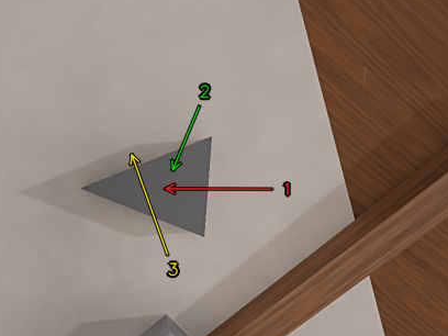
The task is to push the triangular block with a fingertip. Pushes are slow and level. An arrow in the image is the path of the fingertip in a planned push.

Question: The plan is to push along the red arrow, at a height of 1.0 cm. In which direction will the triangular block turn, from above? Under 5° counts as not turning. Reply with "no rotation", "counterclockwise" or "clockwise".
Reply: no rotation
